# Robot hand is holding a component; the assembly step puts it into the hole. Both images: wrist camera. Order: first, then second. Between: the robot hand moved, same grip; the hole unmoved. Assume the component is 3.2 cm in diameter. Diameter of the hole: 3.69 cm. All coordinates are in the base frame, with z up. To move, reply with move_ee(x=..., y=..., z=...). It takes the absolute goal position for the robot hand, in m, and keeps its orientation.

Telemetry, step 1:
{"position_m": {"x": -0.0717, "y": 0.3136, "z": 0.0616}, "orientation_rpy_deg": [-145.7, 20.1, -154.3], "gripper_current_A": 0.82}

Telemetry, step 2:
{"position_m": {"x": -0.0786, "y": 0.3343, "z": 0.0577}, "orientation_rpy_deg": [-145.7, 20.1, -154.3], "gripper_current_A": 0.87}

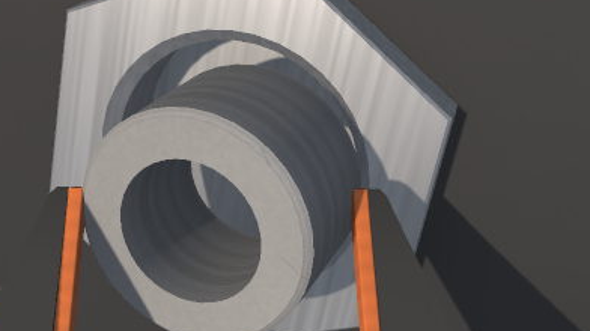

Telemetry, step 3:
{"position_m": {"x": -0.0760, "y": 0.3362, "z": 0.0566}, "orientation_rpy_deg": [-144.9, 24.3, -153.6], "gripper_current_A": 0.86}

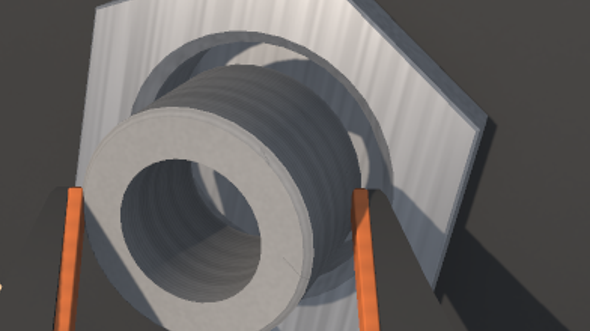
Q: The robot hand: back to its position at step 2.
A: move_ee(x=-0.0786, y=0.3343, z=0.0577)
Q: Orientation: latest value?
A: [-144.9, 24.3, -153.6]
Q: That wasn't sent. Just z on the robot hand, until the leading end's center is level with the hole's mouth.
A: move_ee(x=-0.0760, y=0.3362, z=0.0564)
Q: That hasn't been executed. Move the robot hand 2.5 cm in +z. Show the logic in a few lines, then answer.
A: Now at {"x": -0.0760, "y": 0.3362, "z": 0.0566}
Move by {"x": 0.0000, "y": 0.0000, "z": 0.0250}
x: -0.0760 + 0.0000 = -0.0760
y: 0.3362 + 0.0000 = 0.3362
z: 0.0566 + 0.0250 = 0.0816
So: move_ee(x=-0.0760, y=0.3362, z=0.0816)
